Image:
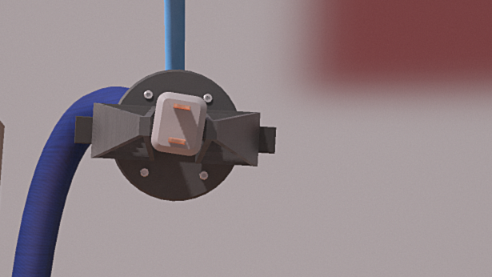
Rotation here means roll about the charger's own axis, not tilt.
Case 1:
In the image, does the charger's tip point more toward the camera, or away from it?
Toward
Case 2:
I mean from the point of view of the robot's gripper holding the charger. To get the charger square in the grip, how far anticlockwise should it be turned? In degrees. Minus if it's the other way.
-5.8
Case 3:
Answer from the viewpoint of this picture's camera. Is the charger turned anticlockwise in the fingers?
No
